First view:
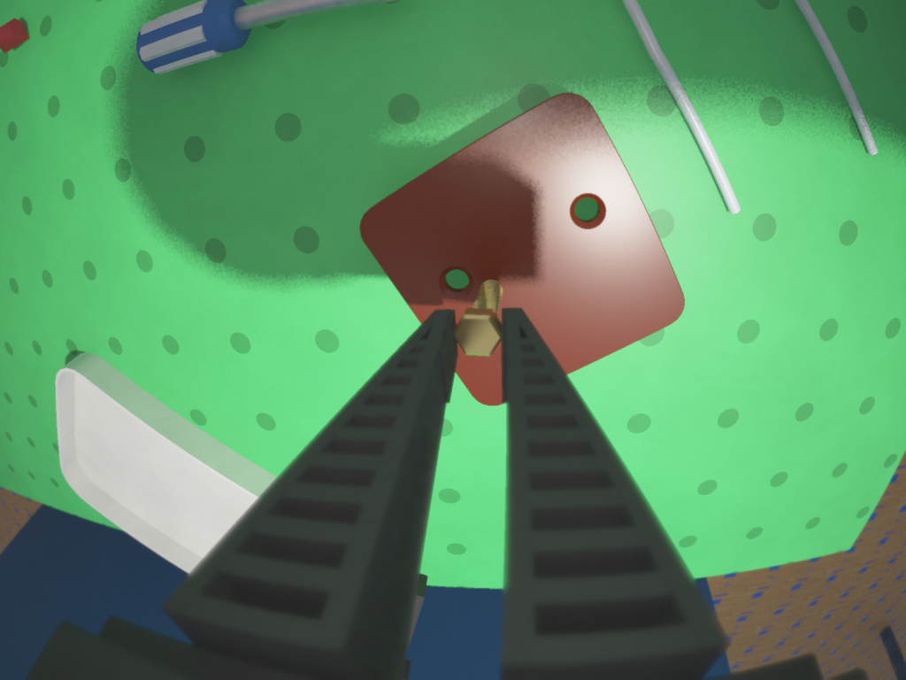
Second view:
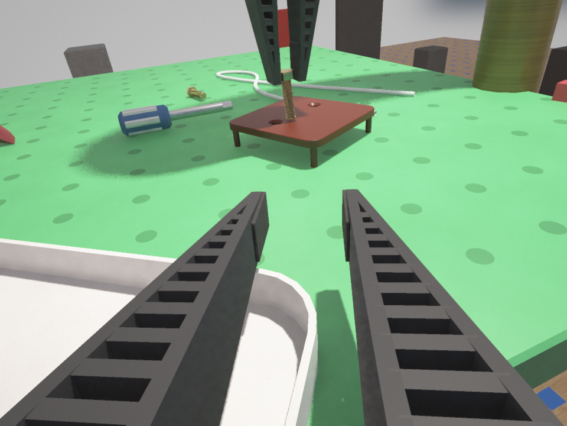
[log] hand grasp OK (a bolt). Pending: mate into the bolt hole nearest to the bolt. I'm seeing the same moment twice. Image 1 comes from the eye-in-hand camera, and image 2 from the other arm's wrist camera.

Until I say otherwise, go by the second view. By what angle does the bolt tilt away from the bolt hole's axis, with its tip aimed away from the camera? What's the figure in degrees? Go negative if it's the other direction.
1
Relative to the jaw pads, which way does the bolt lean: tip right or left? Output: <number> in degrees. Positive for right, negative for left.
5
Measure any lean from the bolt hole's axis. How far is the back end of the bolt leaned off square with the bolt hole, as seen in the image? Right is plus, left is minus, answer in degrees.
-4°
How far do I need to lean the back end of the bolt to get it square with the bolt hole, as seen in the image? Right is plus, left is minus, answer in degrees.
4°
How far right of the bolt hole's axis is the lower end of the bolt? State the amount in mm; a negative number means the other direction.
12
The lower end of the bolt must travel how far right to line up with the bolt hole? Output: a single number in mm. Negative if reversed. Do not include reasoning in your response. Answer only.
-12
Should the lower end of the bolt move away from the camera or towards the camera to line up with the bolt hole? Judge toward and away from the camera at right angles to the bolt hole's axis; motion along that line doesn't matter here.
Towards
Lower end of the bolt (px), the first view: x=491, y=290
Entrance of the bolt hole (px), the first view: x=456, y=283
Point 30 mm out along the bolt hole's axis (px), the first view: x=444, y=319
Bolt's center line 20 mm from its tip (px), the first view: x=484, y=313
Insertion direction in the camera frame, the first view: [0.12, -0.46, 0.88]
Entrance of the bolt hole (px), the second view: x=275, y=122
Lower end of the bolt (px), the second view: x=291, y=118
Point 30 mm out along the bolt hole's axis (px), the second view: x=271, y=82
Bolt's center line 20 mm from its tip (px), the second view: x=287, y=92
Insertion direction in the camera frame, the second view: [0.08, 0.84, 0.53]
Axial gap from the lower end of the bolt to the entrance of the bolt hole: 1 mm
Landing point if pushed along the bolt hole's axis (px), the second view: x=291, y=119
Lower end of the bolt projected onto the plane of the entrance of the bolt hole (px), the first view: x=491, y=288
